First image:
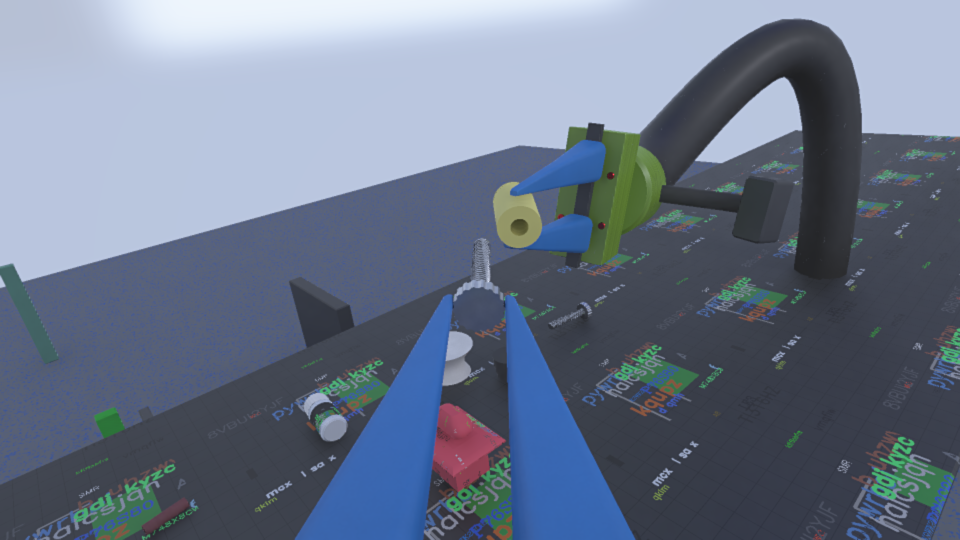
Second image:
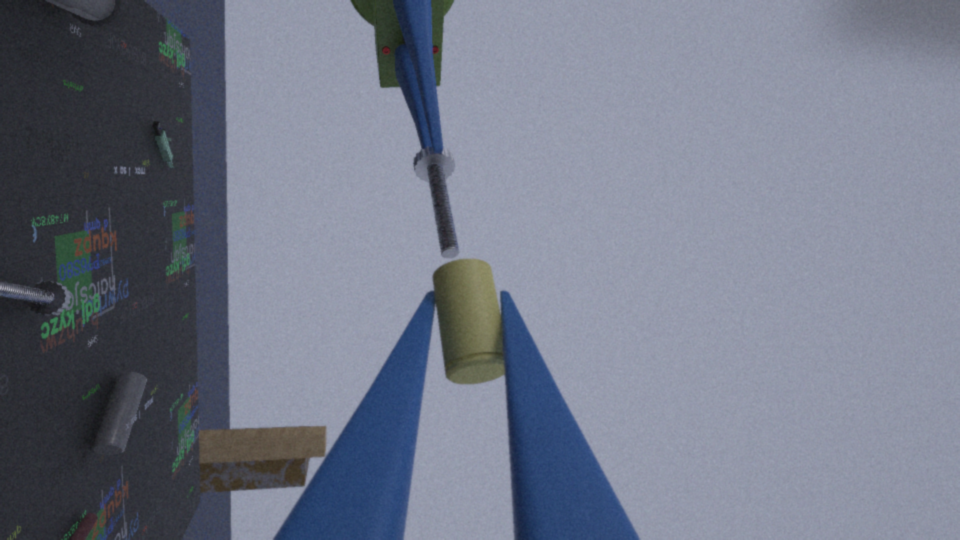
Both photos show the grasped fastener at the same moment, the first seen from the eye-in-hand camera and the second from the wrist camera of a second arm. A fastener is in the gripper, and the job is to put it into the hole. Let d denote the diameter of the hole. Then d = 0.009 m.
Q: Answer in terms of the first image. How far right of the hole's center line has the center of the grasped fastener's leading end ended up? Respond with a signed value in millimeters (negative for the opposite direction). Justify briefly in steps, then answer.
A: Tip at [481, 246], hole at [519, 227]
Gap along the axis ≈ 20.9 mm
Pushed straight in, it lands at [480, 228]
Its miss has a component of 38.4 px left
Scale that way ≈ 2.06 px/mm
Offset = 38.4 / 2.06 = 18.6 mm
So: -18.6
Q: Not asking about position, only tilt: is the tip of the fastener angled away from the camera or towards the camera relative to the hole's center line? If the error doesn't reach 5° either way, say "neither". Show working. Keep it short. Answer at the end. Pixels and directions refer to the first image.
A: If it were straight, the fastener would be seen about 25° from end-on
It's seen about 25° from end-on
Its tail end leans 25 - 25 = 0°
So: neither
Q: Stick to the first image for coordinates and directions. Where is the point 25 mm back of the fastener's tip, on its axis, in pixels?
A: [480, 272]
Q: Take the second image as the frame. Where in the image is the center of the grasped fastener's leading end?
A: [450, 253]
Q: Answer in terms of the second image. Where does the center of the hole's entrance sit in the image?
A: [462, 274]
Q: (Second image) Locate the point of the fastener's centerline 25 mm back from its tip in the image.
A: [442, 207]
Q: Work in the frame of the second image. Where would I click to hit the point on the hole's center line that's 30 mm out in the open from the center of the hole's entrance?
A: [451, 208]
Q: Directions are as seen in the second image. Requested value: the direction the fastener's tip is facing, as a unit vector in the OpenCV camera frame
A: [0.18, 0.83, -0.53]
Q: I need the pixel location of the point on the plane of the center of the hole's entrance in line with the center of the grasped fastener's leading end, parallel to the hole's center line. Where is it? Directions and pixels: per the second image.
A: [457, 298]
